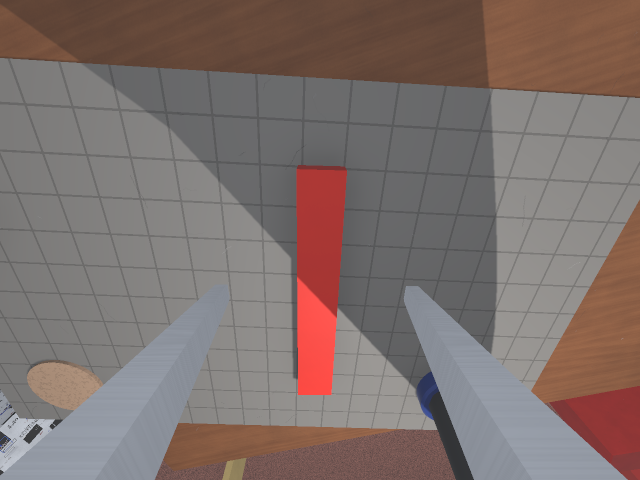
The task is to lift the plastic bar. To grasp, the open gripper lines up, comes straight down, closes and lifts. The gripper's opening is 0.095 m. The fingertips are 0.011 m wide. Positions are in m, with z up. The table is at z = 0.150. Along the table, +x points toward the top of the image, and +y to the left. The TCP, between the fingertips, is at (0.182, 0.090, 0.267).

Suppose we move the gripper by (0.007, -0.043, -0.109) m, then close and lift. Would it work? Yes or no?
No
